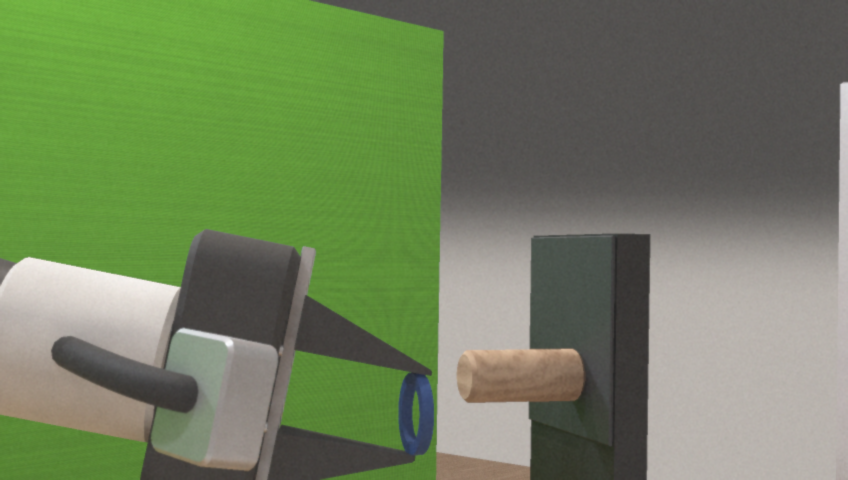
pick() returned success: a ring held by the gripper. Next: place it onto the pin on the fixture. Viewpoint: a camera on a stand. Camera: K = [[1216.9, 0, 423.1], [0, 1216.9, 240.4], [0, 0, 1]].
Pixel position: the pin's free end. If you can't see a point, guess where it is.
(464, 376)

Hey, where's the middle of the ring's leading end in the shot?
(421, 413)

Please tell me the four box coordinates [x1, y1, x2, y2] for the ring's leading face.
[409, 372, 434, 455]

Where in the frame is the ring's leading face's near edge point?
(434, 413)

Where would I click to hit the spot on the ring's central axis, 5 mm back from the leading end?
(411, 413)

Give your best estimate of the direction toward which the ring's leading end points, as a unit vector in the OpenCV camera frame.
[0.95, 0.04, 0.31]

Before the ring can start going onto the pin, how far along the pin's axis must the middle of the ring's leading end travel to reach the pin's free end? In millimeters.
26 mm

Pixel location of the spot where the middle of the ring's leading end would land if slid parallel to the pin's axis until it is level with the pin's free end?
(474, 412)

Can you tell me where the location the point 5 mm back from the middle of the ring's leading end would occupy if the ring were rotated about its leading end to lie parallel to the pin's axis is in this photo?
(411, 413)

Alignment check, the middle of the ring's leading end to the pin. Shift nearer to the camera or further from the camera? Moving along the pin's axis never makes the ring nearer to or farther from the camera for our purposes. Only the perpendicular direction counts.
further

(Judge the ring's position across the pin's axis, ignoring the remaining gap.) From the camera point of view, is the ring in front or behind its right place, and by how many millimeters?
In front, 12 mm
